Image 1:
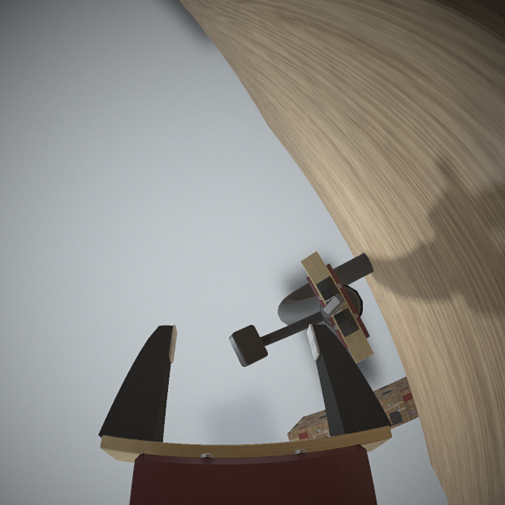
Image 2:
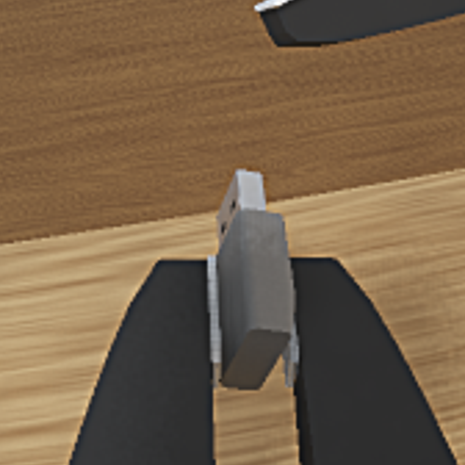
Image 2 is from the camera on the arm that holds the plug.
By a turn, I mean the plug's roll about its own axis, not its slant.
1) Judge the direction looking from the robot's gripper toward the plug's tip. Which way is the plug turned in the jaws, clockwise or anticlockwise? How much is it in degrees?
clockwise, 15.0°
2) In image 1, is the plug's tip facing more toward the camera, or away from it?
toward
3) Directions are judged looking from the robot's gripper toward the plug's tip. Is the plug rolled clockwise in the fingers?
yes
